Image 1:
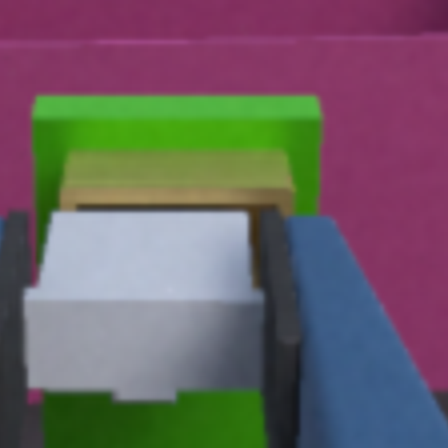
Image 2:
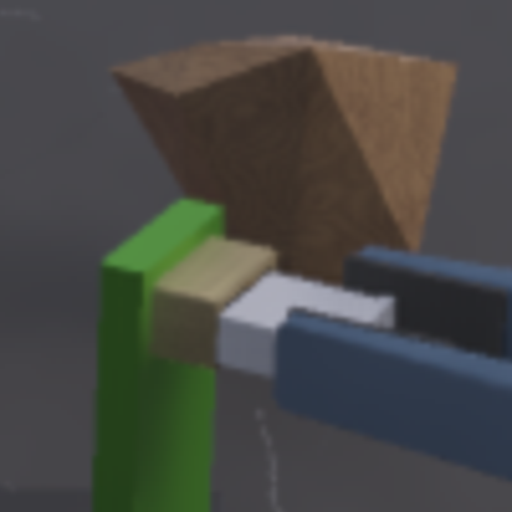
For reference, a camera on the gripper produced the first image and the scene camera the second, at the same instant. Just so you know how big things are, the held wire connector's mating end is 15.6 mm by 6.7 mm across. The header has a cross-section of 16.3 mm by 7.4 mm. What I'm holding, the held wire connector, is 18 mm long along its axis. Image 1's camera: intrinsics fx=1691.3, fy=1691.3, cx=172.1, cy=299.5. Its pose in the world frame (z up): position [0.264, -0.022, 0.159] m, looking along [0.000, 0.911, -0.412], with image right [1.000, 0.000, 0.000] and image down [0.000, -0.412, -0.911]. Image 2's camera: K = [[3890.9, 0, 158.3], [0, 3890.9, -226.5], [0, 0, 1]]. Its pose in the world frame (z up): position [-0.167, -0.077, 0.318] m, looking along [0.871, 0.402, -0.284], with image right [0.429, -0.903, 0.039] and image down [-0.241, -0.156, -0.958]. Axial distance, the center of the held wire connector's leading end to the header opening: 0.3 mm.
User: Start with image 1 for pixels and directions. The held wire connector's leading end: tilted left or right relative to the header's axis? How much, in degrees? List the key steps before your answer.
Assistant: Leading end at (150, 248)
10 mm back along its center line: (147, 300)
If it were straight, that would be at (148, 298)
The difference has a component of 1.8 px left
At about 13.08 px/mm, that's 1.8 / 13.08 = 0.1 mm
Its rear end leans asin(0.1 / 10) = 1° that way, so its leading end points right
So: 1° right
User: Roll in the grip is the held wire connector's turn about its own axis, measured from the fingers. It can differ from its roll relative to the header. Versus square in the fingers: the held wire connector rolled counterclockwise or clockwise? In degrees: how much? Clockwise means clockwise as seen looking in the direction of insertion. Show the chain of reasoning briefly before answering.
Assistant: Across its leading end, its midline runs from (55, 247) to (245, 249)
Square in the fingers, that would run from (55, 247) to (245, 249)
So it's rolled about 0°
So: 0°
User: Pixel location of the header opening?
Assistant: (177, 246)
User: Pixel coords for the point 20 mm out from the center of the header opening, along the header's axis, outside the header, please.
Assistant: (177, 354)
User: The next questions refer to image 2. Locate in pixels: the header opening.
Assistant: (246, 310)
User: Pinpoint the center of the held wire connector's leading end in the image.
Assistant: (242, 316)
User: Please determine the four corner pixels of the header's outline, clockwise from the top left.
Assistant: (222, 306), (273, 262), (270, 313), (219, 359)
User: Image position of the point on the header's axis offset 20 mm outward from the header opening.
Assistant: (388, 342)
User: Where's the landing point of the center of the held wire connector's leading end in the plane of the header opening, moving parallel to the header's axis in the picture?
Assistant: (240, 316)
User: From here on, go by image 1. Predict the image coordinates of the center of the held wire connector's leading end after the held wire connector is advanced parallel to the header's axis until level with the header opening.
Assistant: (150, 247)
